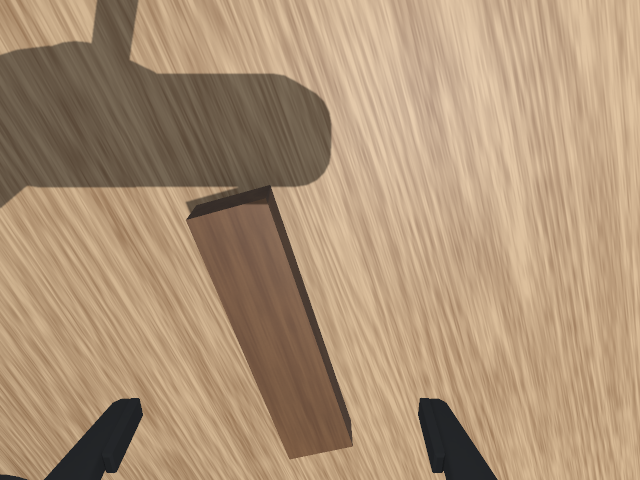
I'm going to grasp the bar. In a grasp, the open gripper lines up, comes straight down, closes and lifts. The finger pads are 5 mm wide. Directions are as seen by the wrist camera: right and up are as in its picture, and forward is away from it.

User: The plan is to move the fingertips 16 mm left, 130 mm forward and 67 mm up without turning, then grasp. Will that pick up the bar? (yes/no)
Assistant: no

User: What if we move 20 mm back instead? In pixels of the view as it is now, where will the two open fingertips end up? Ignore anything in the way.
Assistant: [104, 442] and [441, 442]

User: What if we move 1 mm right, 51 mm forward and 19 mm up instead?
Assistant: [202, 298] and [391, 297]

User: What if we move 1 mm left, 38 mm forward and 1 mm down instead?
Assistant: [184, 366] and [390, 366]

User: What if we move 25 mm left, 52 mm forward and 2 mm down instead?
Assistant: [126, 358] and [314, 358]
